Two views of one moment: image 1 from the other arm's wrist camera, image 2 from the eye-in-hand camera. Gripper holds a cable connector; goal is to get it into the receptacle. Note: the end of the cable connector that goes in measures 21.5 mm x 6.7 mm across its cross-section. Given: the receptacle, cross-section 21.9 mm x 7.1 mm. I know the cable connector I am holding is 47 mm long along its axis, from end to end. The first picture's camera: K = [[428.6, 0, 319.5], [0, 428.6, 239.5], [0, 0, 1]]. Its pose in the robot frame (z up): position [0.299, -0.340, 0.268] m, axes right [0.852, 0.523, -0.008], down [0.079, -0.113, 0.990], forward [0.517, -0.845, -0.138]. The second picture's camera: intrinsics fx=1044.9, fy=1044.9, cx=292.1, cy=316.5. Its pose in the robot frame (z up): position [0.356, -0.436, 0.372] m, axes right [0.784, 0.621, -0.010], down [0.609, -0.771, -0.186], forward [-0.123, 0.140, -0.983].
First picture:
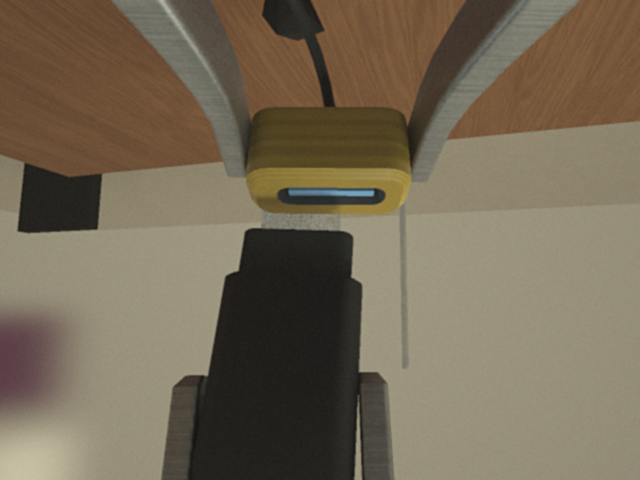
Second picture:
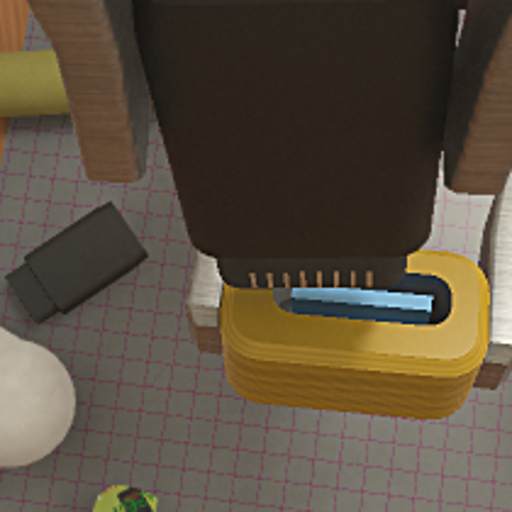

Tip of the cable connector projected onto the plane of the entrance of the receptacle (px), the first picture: (300, 198)
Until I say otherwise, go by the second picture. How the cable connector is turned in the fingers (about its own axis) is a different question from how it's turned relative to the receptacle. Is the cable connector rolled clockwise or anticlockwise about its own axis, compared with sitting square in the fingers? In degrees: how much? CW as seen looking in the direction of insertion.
0°
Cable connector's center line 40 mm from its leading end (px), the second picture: (296, 18)
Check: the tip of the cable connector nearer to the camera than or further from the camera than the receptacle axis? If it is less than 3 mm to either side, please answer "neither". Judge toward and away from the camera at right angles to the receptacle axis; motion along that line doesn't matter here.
neither
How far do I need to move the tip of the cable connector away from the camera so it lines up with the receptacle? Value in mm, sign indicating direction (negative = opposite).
1
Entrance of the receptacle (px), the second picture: (362, 293)
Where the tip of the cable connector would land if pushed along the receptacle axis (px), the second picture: (310, 296)
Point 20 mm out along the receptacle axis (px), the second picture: (376, 205)
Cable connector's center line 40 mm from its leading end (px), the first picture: (274, 462)
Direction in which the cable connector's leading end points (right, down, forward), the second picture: [0.05, 0.44, 0.89]
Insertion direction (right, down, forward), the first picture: [0.02, -0.92, 0.40]
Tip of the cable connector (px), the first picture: (298, 235)
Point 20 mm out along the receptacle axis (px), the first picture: (330, 291)
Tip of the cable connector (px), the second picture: (312, 263)
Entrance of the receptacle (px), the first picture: (331, 196)
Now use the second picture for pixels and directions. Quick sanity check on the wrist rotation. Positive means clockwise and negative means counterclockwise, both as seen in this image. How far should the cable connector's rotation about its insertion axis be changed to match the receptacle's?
5°
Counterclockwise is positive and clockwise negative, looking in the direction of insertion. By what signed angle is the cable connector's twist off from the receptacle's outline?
+5°
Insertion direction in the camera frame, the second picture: [-0.01, 0.44, 0.90]
